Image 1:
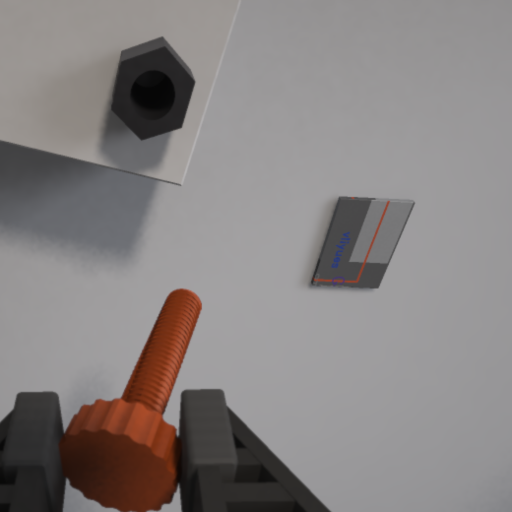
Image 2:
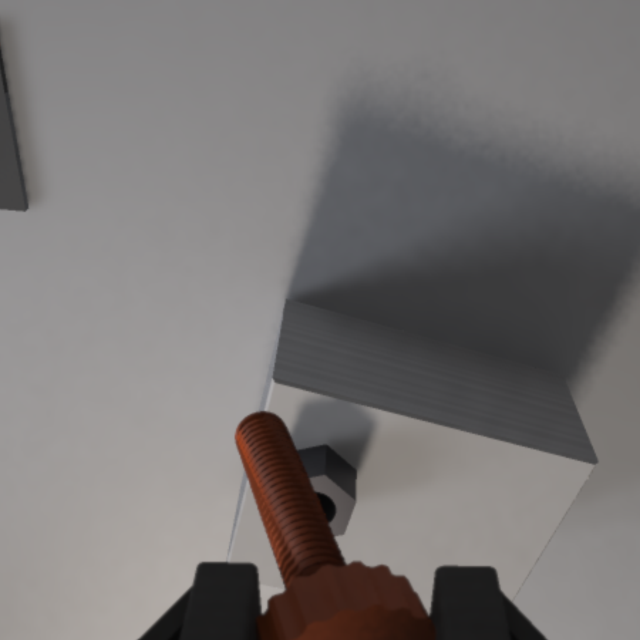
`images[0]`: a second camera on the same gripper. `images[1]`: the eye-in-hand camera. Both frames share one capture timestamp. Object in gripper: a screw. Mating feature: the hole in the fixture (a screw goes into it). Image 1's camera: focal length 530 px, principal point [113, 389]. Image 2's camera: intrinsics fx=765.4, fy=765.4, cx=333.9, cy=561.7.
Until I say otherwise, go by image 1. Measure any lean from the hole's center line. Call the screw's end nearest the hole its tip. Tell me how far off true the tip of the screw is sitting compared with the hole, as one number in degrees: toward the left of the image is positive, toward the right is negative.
-16.8°
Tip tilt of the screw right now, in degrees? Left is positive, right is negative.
-16.8°
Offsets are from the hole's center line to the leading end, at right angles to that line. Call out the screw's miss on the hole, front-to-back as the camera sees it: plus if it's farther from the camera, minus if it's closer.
+35 mm
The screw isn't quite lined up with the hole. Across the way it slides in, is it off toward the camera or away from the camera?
away
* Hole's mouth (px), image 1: [152, 95]
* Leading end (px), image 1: [183, 303]
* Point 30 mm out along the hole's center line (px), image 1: [158, 142]
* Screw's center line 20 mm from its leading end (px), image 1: [160, 361]
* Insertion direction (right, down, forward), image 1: [0.02, -0.67, 0.74]
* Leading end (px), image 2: [260, 433]
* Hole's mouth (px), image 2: [313, 509]
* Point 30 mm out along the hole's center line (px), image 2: [305, 616]
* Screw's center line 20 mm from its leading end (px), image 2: [291, 513]
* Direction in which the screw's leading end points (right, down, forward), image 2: [-0.27, -0.64, 0.72]
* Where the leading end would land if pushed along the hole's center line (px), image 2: [274, 353]
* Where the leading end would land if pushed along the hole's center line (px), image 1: [175, 247]
